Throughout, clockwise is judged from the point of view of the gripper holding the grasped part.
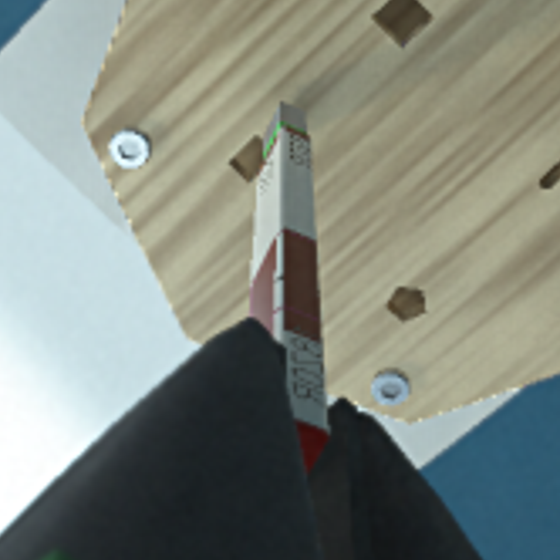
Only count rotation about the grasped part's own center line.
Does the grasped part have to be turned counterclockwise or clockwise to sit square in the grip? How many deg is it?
Clockwise, 19.8 deg
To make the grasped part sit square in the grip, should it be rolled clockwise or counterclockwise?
Clockwise
